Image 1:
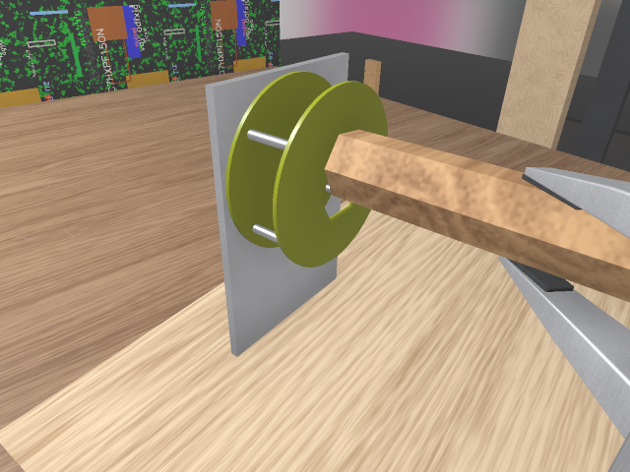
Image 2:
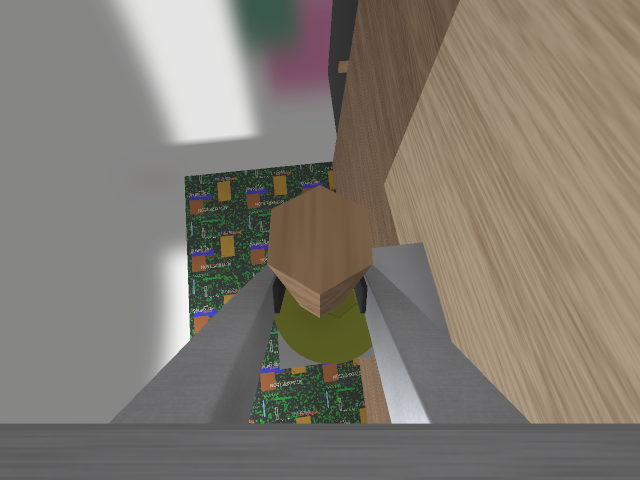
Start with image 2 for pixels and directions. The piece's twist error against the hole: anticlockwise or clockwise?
The twist error is clockwise.
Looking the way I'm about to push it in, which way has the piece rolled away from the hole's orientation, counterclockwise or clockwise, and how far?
Clockwise, 7°.
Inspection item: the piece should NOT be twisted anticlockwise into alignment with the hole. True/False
False
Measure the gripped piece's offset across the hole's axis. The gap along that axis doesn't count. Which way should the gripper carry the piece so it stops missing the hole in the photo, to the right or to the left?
It should carry it to the right.
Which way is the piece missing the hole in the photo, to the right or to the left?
It's missing it to the left.
